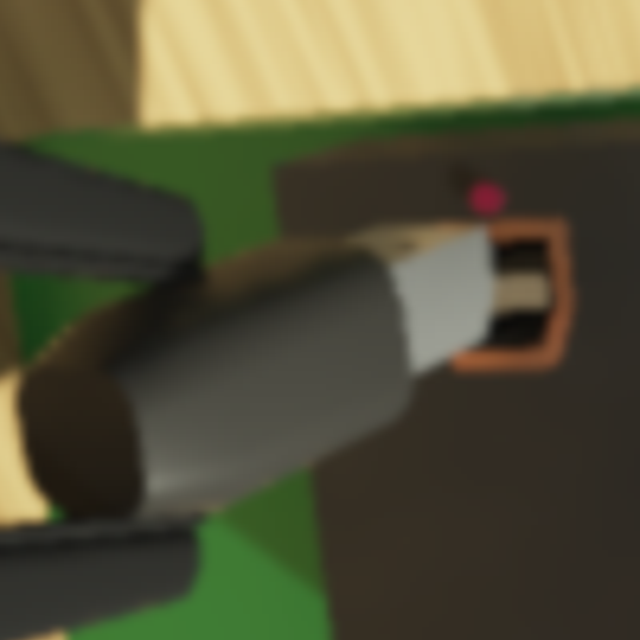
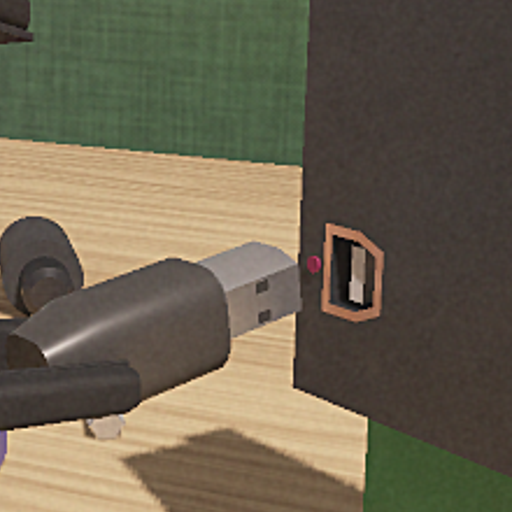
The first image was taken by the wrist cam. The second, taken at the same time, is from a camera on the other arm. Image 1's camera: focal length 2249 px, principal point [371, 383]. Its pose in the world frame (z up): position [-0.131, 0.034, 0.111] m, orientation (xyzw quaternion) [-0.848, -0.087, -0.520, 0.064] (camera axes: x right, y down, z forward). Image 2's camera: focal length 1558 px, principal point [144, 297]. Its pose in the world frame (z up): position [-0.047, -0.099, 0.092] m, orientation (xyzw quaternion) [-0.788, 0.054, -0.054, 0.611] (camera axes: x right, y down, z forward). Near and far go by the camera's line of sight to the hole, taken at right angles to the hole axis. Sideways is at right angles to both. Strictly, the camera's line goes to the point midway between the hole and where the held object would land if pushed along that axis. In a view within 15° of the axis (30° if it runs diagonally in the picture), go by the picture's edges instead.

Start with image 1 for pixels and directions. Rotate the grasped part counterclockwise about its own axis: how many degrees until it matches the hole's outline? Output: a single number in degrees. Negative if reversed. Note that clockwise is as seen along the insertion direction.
1
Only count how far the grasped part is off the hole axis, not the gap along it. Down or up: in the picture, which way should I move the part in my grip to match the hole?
down
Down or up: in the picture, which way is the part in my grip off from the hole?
up
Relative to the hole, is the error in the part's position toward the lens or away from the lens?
Toward the lens
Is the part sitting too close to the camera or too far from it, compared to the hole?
Too close
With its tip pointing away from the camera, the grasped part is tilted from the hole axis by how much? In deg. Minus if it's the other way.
-10
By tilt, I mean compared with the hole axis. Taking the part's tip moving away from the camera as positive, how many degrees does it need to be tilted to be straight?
10°
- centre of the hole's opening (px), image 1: [498, 295]
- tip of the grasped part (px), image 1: [441, 281]
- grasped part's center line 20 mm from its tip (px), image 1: [247, 367]
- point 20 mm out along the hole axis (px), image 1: [367, 360]
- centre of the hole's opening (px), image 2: [352, 275]
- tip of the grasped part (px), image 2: [279, 279]
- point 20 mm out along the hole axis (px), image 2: [212, 297]
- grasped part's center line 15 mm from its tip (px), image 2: [176, 319]
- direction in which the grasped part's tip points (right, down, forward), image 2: [0.79, -0.30, 0.54]
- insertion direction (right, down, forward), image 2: [0.83, -0.12, 0.55]
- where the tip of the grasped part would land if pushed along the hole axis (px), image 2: [337, 270]
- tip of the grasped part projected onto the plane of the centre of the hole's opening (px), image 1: [494, 257]
